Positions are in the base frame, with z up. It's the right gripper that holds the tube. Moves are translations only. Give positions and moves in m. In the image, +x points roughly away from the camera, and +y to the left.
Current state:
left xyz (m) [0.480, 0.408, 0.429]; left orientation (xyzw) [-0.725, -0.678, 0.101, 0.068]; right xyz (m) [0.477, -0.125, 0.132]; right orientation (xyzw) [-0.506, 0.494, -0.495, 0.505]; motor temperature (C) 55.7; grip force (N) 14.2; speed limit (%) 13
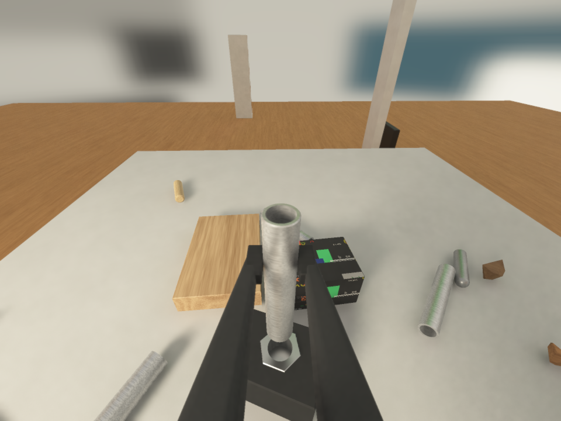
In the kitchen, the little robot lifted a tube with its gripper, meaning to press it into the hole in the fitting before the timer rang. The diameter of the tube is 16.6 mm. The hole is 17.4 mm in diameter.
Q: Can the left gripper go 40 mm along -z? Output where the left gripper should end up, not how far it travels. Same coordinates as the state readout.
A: [0.480, 0.408, 0.389]

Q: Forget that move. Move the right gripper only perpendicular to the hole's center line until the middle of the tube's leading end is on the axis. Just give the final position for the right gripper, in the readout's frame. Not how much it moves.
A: [0.477, -0.125, 0.132]
